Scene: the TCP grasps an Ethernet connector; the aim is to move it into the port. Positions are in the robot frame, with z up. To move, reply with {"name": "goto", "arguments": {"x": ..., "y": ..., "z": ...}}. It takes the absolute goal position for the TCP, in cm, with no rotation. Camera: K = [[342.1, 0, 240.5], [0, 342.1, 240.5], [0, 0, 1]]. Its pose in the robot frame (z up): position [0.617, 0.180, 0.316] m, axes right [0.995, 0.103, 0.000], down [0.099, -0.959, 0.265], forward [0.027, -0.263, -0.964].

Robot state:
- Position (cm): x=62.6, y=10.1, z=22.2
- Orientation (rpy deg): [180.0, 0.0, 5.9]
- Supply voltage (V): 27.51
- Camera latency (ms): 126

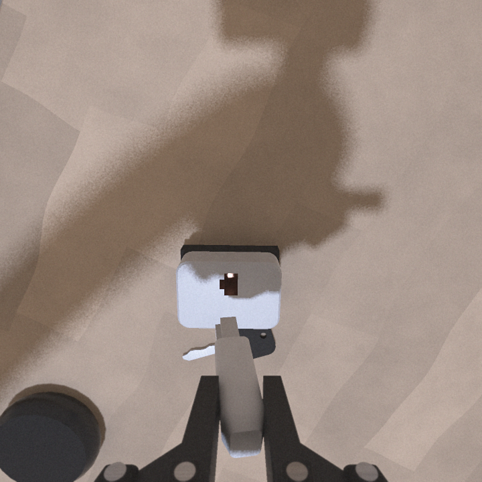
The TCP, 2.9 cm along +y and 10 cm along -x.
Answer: {"name": "goto", "arguments": {"x": 52.6, "y": 13.0, "z": 22.2}}
